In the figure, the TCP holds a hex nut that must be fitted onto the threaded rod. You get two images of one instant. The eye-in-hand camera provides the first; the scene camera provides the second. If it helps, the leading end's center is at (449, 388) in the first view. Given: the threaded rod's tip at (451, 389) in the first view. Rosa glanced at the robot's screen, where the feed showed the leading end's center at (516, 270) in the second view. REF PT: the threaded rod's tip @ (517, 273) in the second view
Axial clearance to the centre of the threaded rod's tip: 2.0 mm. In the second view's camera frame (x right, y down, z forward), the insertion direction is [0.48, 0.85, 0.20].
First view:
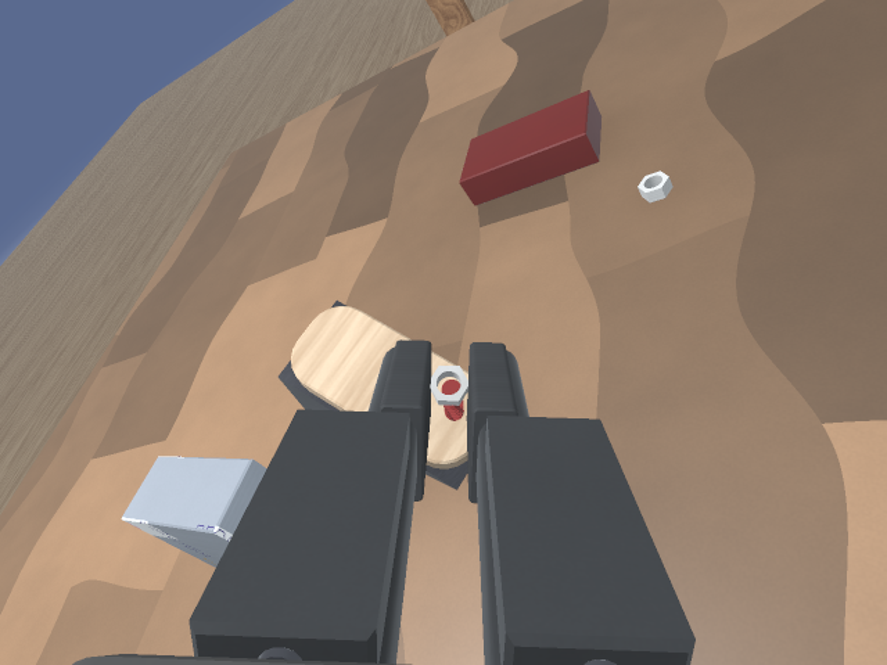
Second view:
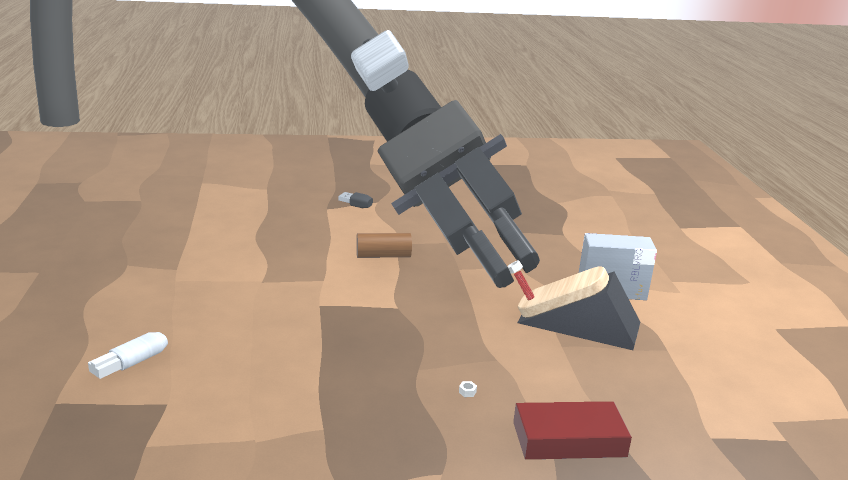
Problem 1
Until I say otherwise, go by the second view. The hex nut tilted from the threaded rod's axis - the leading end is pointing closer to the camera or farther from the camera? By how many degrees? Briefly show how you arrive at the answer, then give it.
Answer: If it were straight, the hex nut would be seen about 74° from end-on
It's seen about 77° from end-on
Its rear end leans 77 - 74 = 3° farther from the camera, so its leading end points closer to the camera
Answer: closer, 3°
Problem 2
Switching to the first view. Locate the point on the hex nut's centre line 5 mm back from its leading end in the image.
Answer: (448, 383)
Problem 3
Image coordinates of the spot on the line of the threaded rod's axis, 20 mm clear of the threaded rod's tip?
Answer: (448, 362)
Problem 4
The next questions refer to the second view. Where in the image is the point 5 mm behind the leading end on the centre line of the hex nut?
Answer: (513, 264)
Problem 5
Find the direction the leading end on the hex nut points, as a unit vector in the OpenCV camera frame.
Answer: [0.49, 0.86, 0.14]
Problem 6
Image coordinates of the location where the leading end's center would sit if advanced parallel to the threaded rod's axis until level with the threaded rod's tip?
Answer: (518, 272)
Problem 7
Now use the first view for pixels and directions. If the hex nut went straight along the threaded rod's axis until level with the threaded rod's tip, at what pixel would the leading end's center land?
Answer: (449, 390)
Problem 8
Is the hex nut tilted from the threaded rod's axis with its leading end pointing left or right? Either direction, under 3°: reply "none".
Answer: none
